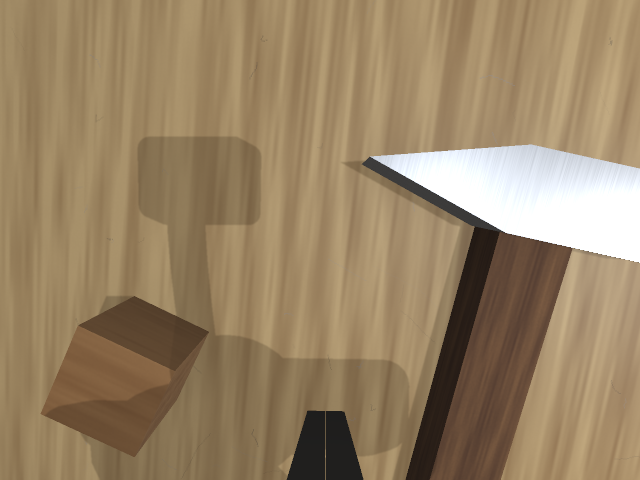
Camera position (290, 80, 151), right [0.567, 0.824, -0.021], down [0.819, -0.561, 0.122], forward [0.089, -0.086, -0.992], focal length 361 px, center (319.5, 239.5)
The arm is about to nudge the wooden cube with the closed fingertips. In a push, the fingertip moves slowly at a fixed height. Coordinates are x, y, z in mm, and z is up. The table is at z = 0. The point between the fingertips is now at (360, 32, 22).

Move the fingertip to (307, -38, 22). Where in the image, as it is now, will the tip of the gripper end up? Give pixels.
(101, 406)

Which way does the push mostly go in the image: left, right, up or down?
left

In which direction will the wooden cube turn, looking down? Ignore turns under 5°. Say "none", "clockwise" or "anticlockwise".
clockwise

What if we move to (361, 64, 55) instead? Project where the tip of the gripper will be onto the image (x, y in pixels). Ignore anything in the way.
(421, 434)
